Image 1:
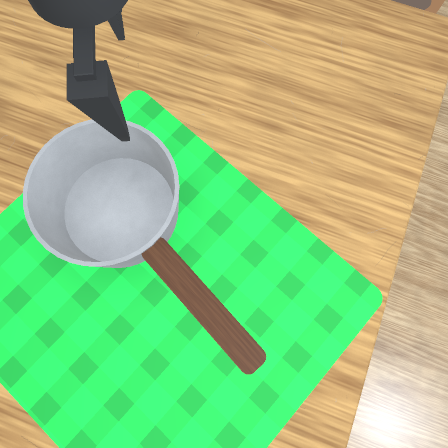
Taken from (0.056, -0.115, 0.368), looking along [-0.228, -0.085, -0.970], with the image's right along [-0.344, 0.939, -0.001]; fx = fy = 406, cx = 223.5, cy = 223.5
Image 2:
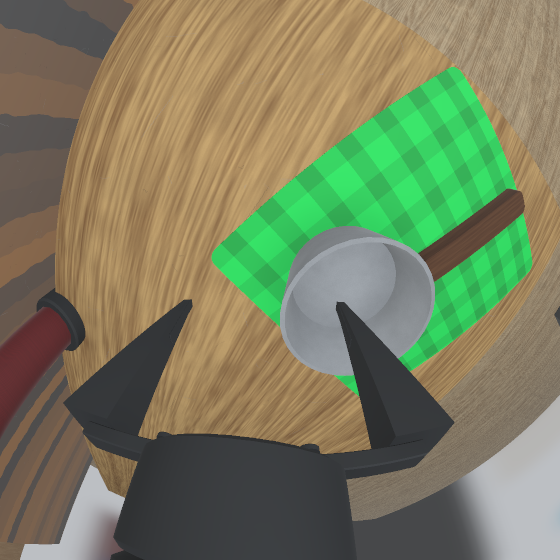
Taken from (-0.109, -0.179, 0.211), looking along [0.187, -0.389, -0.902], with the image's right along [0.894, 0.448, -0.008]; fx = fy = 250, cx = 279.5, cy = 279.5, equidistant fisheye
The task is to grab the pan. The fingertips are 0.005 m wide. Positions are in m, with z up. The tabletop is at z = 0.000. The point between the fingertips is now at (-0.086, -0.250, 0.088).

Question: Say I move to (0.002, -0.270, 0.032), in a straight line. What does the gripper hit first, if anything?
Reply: The pan
